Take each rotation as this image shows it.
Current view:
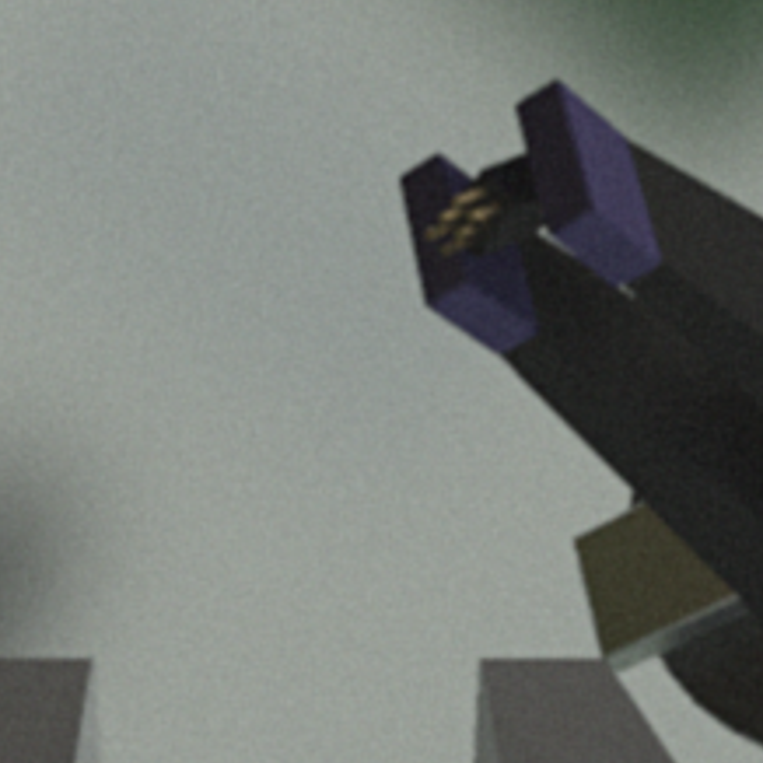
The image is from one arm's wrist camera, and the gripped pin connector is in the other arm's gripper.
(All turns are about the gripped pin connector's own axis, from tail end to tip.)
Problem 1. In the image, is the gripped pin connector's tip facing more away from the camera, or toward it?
Toward
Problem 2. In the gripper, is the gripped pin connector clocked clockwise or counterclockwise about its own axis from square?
Counterclockwise
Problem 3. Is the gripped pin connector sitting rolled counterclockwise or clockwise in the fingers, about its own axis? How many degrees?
18° counterclockwise
